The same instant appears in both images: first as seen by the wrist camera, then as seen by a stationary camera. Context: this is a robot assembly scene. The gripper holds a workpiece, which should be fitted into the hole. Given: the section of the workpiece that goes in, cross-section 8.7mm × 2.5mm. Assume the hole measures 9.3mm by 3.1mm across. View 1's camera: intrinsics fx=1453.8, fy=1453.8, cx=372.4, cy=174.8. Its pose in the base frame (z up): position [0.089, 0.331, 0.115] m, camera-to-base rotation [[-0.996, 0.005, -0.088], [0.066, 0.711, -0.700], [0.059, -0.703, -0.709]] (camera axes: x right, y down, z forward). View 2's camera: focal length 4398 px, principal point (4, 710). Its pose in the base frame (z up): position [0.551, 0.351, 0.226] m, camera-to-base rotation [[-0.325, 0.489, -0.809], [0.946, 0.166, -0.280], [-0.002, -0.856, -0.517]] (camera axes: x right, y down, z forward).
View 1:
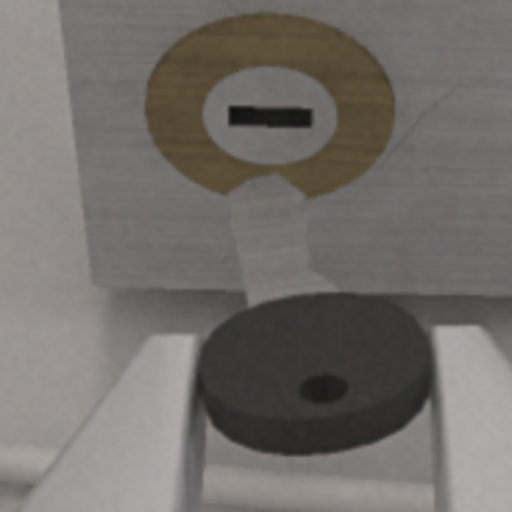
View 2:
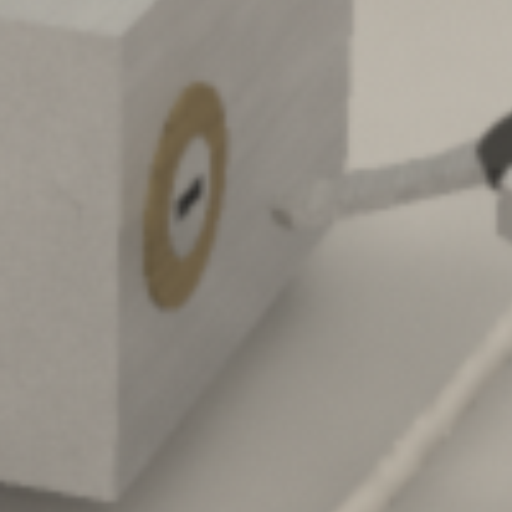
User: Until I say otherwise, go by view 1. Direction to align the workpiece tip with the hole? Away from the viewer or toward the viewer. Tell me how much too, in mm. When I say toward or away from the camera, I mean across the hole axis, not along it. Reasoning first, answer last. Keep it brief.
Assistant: View 1: tip at (267, 186), hole at (270, 116)
View 2: tip at (273, 210), hole at (190, 197)
Let g be the gap along the axis, d the offset away from view 1's camera, and s the offset to the right in view 1
s ≈ 0.0 mm
In view 1 it looks 7.2 mm out along the axis: 0.68 g + 0.73 d = 7.2
In view 2 it looks 0.0 mm across the axis (down is positive): 0.91 d - 0.41 s = 0.0
Solving: g = 10.6 mm, d = 0.0 mm
So: 0.0 mm

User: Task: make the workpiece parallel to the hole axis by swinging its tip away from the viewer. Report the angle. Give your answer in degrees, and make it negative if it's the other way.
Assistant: -21
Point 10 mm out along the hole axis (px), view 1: (267, 182)
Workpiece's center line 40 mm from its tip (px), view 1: (323, 399)
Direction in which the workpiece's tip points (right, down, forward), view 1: [-0.18, -0.42, 0.89]
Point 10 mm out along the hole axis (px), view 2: (269, 210)
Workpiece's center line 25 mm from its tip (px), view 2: (473, 161)
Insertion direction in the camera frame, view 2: [-0.93, -0.19, 0.32]
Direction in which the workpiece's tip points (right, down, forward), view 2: [-0.91, 0.19, 0.36]
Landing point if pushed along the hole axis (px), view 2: (190, 197)
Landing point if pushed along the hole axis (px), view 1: (270, 116)
